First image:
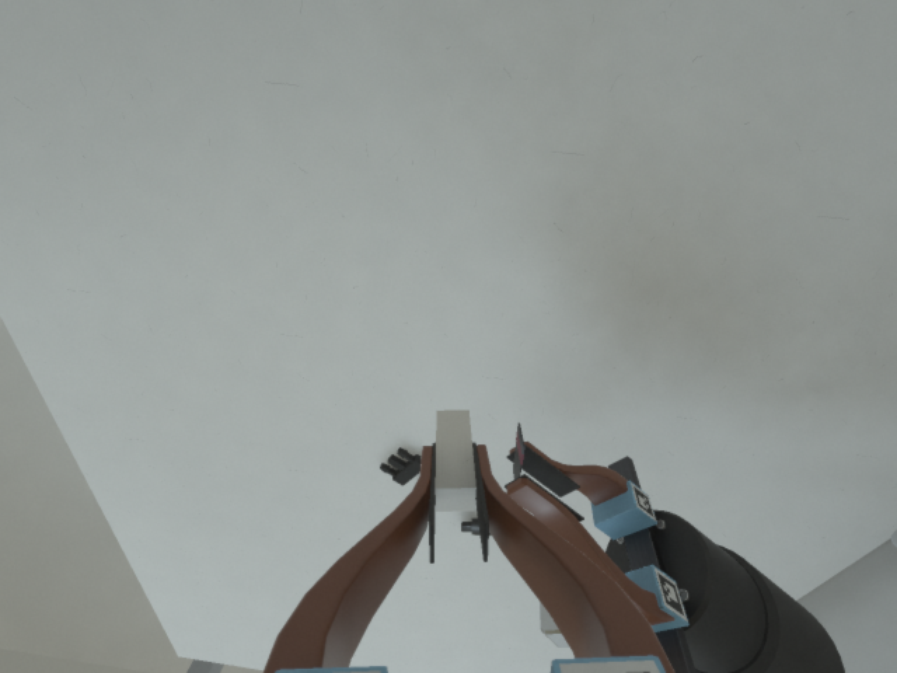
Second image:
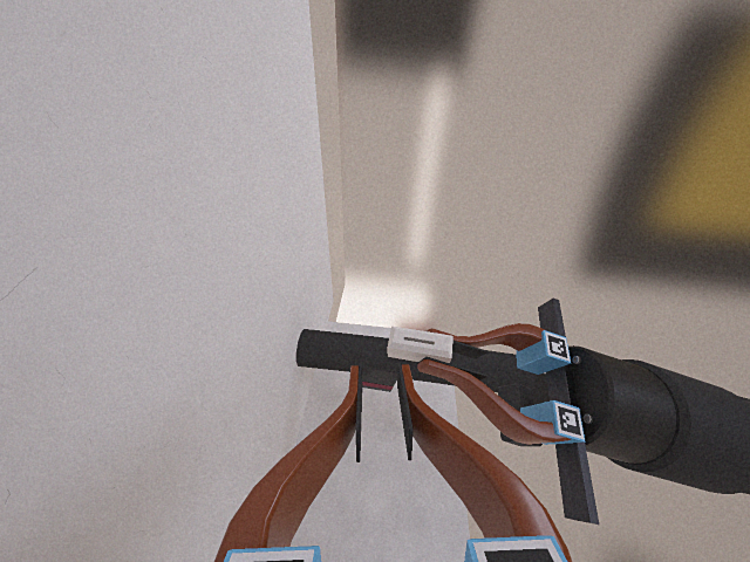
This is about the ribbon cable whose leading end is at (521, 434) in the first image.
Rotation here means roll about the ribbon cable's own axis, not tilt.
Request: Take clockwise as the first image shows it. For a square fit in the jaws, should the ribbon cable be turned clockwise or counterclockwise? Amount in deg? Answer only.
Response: Clockwise, 9°
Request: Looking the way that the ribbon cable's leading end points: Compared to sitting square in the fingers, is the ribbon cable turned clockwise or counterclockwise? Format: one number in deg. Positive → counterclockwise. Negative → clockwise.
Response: -9
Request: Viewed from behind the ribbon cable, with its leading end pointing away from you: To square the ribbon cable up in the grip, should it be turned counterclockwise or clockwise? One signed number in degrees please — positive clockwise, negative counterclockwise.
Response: -9
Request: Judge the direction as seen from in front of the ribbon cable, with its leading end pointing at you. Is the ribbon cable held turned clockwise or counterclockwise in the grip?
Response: Counterclockwise
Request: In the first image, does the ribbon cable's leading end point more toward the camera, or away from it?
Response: Toward
